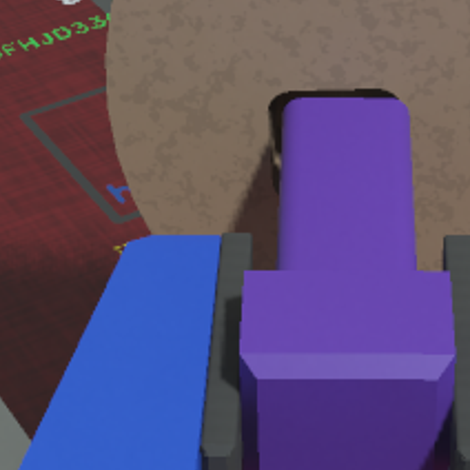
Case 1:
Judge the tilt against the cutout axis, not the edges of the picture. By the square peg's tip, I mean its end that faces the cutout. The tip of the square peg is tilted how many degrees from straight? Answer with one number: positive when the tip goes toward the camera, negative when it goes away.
+3°
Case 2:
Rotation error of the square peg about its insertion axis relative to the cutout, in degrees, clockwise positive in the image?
+3
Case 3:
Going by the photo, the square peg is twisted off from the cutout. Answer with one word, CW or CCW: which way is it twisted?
CW
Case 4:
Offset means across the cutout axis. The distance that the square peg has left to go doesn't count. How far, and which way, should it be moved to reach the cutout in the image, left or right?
1 mm left
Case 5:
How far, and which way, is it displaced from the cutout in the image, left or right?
1 mm right
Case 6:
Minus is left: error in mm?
1 mm
